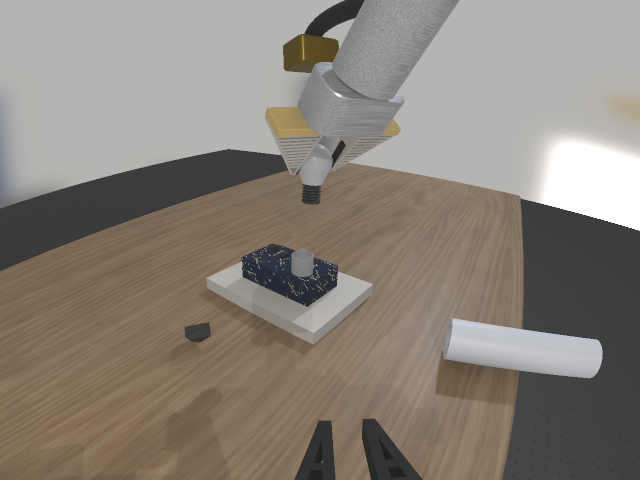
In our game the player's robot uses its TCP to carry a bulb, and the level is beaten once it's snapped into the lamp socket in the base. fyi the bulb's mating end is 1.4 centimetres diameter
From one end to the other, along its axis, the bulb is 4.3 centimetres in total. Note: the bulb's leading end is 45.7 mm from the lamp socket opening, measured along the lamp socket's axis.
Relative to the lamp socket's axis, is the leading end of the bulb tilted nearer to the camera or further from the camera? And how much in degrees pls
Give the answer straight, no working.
2° nearer
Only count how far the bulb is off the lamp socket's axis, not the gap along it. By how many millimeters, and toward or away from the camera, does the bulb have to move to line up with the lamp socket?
6.5 mm away from the camera.
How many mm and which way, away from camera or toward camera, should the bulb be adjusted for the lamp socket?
6.5 mm away from the camera.
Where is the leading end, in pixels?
(310, 202)
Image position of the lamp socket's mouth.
(302, 254)
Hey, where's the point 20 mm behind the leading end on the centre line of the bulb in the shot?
(312, 175)
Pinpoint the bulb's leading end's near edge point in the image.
(310, 204)
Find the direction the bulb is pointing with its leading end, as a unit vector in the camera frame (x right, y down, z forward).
[-0.08, 0.93, 0.37]
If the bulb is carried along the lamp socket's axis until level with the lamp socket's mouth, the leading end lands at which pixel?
(308, 258)
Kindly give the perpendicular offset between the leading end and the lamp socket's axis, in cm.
0.80
